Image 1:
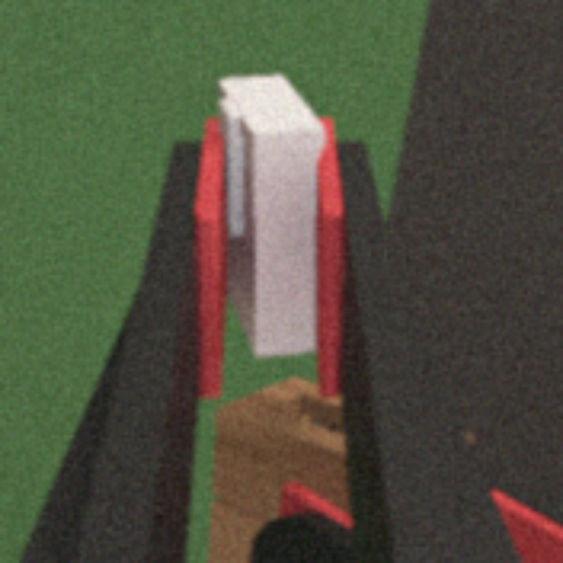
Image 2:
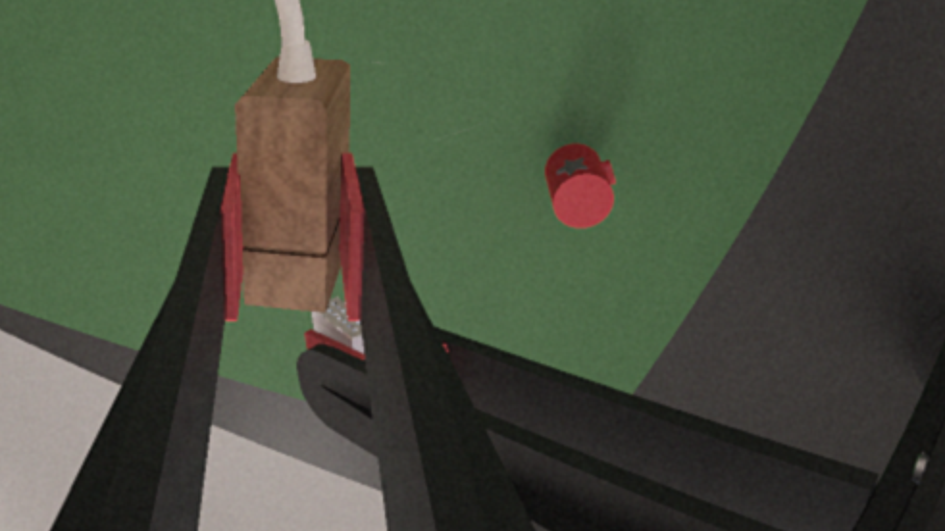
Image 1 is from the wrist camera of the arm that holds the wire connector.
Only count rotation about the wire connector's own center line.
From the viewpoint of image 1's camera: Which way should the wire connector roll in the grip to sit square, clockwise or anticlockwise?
Clockwise
